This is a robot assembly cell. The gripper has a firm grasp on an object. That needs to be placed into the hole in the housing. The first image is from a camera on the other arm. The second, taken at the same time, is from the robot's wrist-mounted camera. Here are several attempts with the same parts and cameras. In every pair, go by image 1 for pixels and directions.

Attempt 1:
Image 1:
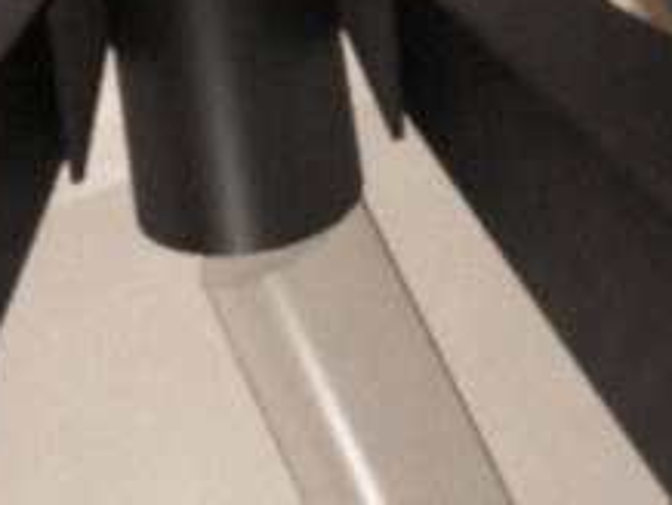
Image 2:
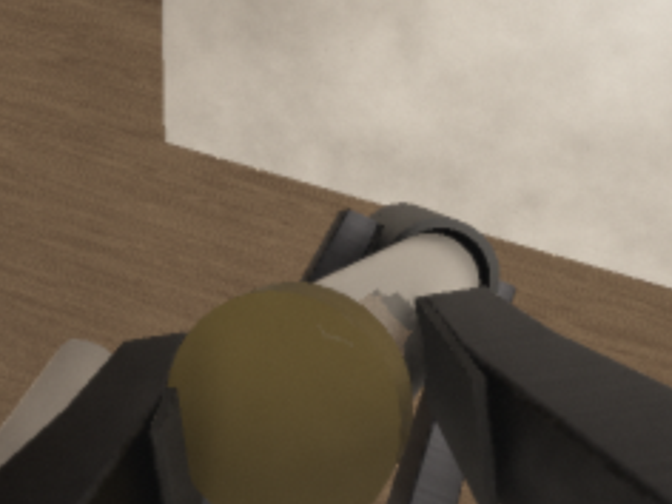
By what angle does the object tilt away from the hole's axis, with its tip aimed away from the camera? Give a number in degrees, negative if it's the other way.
+8
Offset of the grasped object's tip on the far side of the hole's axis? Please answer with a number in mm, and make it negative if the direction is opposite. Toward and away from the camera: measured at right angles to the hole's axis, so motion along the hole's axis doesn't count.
-1.3
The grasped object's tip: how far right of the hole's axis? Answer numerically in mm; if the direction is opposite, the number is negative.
+2.6
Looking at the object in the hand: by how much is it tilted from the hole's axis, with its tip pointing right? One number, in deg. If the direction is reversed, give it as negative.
-18
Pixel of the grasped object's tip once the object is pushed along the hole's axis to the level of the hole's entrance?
[271, 193]

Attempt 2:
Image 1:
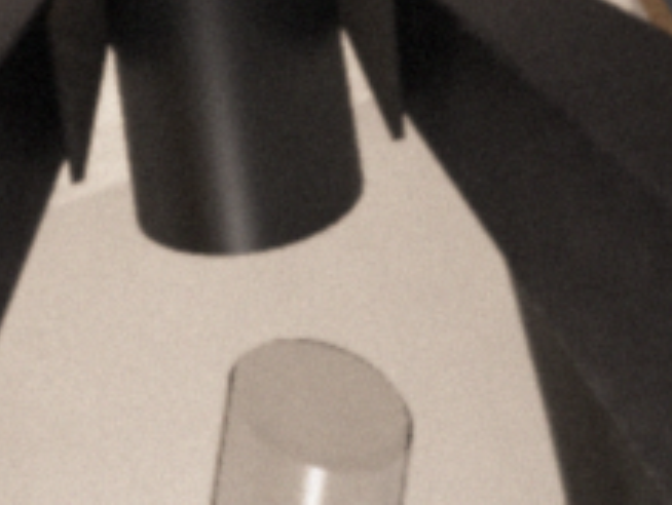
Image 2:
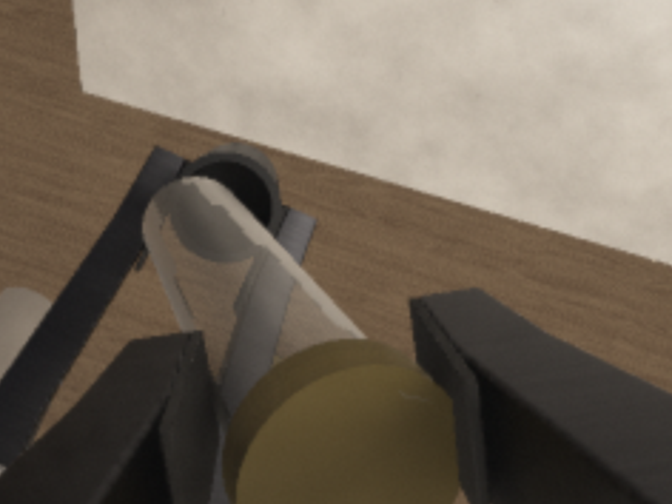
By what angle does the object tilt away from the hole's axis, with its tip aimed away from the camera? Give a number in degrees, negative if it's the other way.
+1
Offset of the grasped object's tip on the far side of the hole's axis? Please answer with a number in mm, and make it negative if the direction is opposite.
-3.3
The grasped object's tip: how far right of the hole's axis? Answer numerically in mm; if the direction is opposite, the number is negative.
+5.1
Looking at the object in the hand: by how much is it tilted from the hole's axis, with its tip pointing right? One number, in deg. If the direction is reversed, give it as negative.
+17
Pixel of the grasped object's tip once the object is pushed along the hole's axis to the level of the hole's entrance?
[292, 198]

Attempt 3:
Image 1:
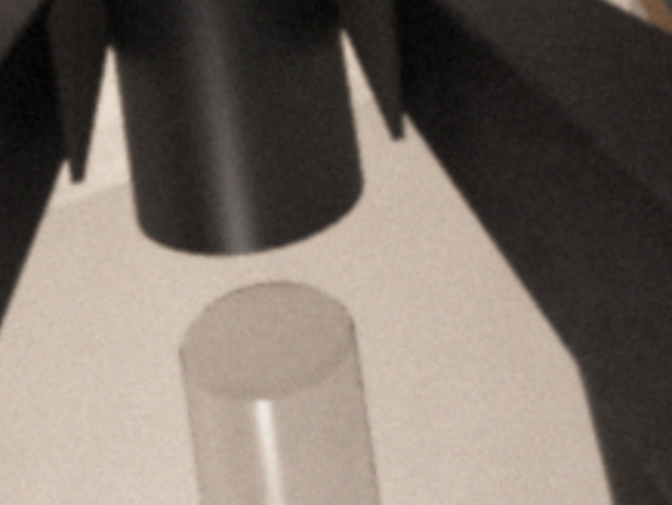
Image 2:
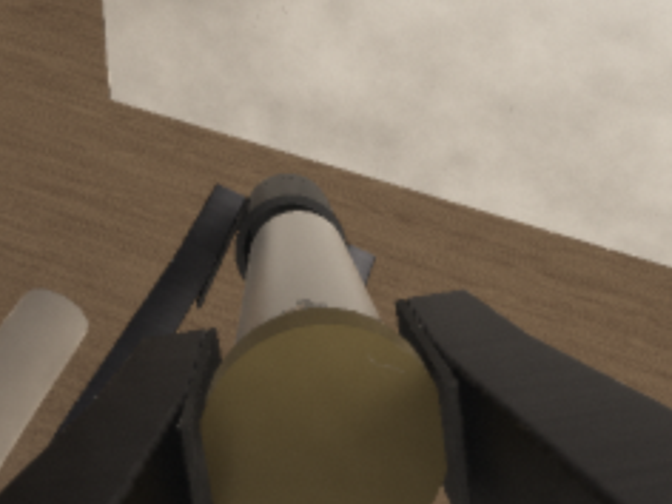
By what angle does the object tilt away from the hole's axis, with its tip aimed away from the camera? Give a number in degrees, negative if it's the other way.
0
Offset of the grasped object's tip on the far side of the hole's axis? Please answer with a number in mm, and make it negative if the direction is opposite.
+2.0
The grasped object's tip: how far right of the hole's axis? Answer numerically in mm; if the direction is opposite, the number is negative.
-0.5
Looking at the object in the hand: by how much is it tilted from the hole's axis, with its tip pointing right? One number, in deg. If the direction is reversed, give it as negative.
0
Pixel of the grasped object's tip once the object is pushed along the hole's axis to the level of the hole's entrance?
[244, 184]

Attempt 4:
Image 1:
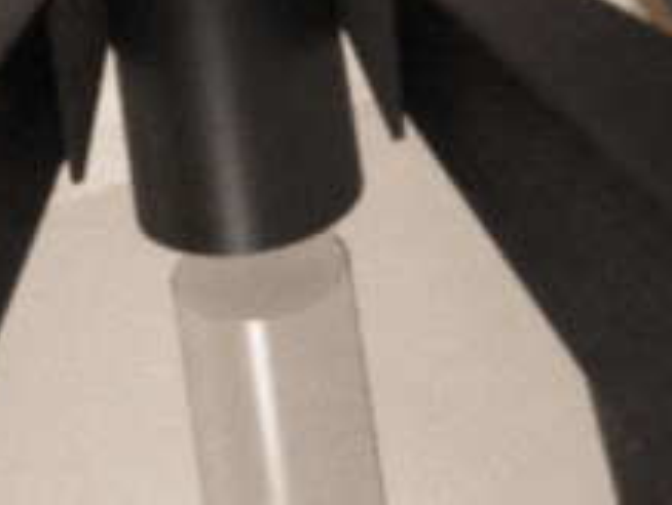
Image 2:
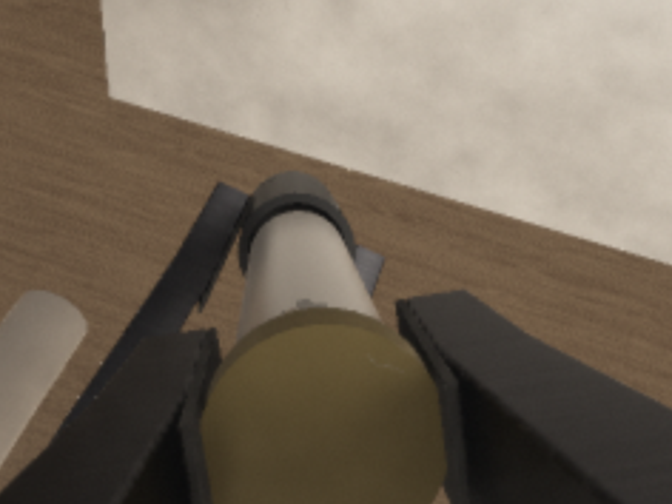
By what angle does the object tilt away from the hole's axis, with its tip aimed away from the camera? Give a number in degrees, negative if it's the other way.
0
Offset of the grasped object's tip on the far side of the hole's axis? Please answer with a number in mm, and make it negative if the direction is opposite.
0.0
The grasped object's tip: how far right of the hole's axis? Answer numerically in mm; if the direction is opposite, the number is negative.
0.0
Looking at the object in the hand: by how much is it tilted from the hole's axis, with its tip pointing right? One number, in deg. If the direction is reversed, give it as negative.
0
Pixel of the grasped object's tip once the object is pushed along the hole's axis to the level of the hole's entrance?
[249, 191]
